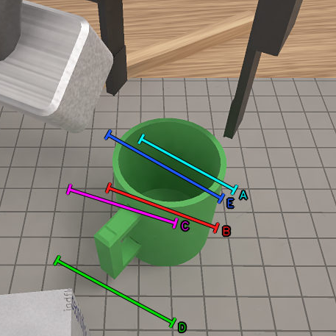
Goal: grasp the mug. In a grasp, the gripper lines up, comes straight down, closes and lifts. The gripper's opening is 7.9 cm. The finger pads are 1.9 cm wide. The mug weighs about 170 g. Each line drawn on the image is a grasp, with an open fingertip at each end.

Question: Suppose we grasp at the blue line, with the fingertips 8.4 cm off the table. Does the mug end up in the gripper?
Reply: No.
